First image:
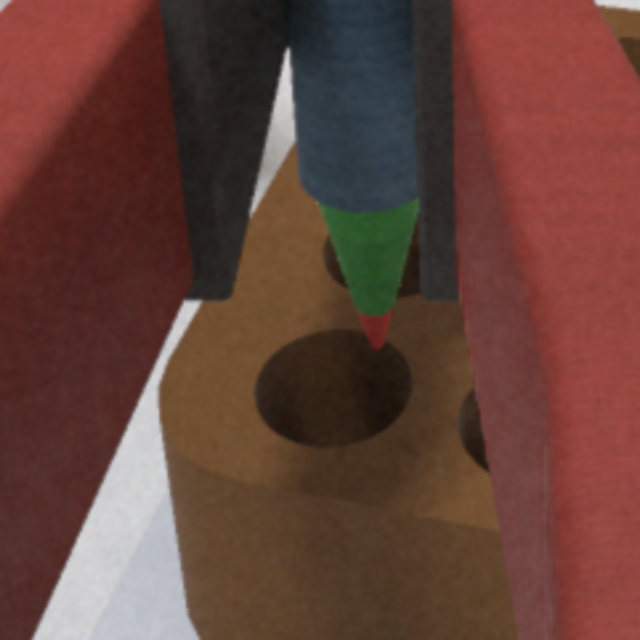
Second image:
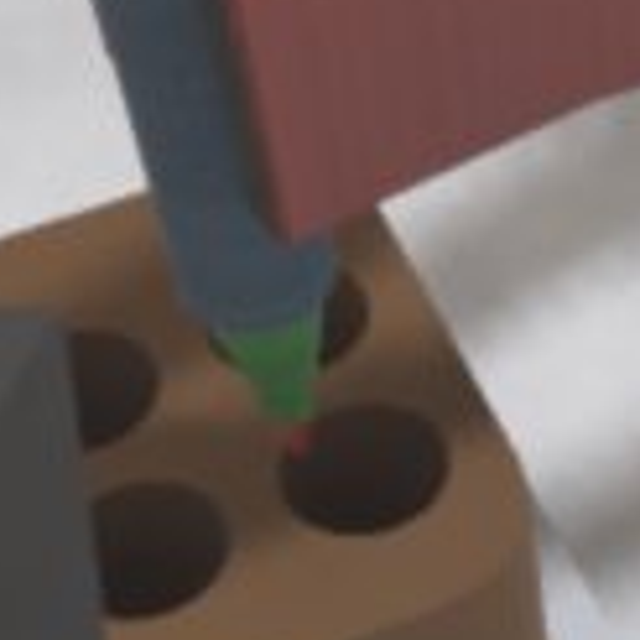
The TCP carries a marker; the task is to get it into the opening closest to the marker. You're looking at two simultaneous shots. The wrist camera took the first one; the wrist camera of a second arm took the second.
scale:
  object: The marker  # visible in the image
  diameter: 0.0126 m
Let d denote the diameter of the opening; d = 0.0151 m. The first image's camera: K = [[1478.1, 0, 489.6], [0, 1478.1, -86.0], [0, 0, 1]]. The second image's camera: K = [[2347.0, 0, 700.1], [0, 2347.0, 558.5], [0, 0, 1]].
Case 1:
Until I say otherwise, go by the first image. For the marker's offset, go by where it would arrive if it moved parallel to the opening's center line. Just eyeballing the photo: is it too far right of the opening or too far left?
It's too far right.

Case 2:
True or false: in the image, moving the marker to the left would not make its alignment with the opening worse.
True

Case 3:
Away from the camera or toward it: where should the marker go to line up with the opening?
Toward it
